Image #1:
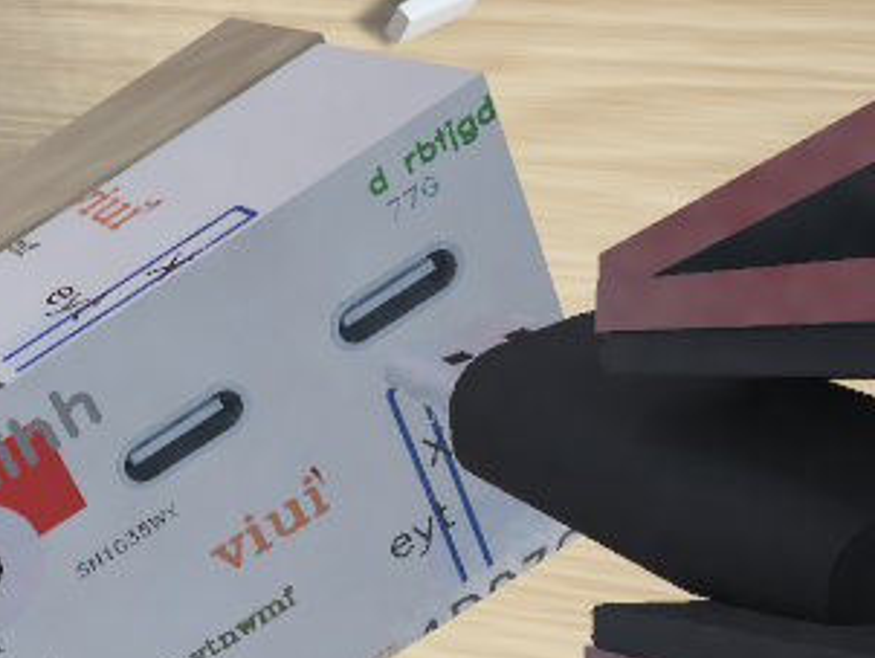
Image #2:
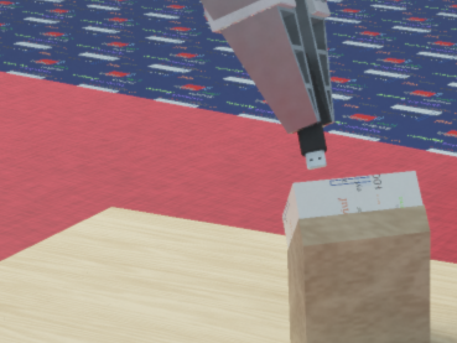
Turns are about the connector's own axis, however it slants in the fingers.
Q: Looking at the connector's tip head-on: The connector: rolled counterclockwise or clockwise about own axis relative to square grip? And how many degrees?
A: 22° clockwise
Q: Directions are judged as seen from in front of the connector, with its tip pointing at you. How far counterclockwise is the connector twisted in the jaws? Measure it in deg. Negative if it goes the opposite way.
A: -22
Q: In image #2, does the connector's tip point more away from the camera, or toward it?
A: toward
